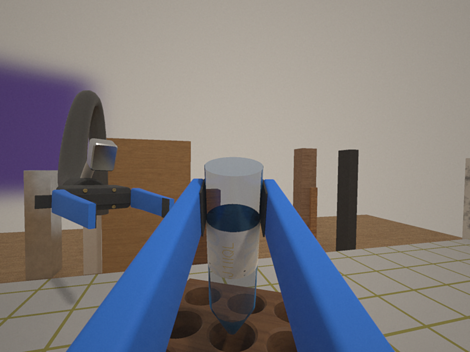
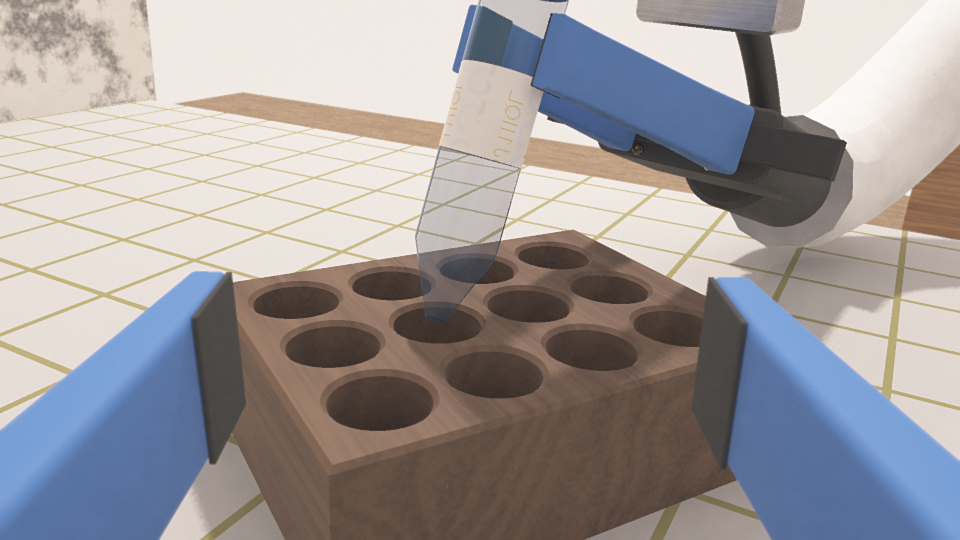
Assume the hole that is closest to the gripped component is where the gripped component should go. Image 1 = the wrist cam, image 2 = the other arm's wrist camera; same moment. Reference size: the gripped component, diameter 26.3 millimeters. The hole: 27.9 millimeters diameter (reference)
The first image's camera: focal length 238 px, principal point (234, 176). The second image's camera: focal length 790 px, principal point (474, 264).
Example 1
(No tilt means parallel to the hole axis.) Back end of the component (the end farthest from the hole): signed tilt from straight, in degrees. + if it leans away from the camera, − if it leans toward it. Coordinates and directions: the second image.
14°
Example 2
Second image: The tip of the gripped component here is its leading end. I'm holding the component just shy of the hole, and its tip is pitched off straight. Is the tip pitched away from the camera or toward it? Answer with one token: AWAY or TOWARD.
TOWARD
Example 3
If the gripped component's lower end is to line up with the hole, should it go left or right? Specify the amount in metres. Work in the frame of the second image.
0.0007 m right
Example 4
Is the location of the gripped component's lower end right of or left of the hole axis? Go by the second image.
Left
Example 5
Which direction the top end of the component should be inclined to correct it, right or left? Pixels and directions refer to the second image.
It should be inclined to the left.
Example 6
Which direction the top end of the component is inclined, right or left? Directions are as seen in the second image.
It is inclined to the right.
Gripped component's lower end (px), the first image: (232, 329)
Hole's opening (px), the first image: (232, 332)
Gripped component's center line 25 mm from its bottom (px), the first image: (232, 298)
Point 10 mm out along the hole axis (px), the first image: (232, 316)
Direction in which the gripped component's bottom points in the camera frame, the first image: [-0.01, 0.93, 0.36]
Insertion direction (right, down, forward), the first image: [-0.01, 1.00, 0.03]
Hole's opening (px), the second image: (437, 321)
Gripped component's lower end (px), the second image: (435, 318)
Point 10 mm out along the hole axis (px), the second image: (438, 292)
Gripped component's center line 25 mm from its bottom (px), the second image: (456, 242)
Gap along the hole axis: 0.0012 m
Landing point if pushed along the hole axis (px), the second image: (435, 322)
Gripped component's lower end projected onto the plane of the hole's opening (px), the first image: (232, 331)
